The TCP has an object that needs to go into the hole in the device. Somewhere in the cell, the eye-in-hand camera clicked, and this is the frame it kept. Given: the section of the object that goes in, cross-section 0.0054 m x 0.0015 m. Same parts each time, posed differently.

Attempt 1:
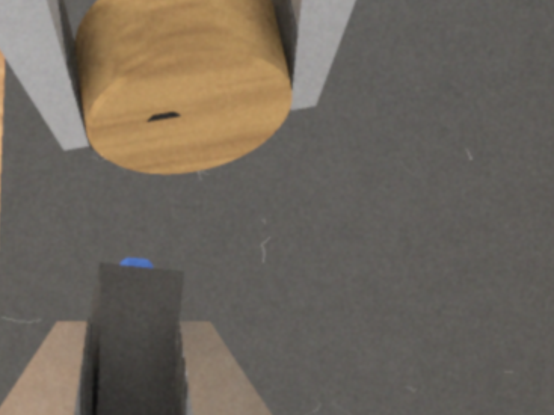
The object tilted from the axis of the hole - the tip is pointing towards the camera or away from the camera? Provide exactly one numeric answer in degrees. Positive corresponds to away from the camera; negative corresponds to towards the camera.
6
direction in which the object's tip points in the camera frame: [0.03, -0.91, 0.40]

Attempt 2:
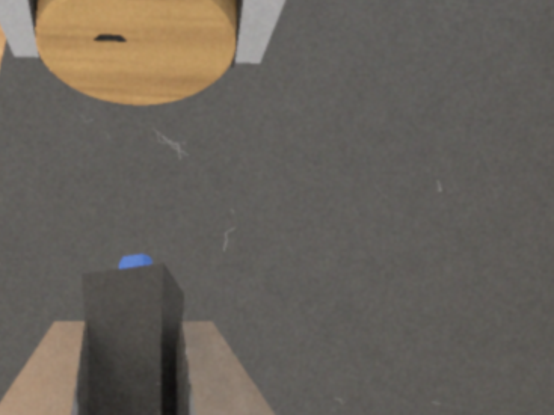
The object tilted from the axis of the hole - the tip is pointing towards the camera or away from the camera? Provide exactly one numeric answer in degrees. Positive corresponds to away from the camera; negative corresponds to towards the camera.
0
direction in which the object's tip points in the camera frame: [0.00, -0.95, 0.32]
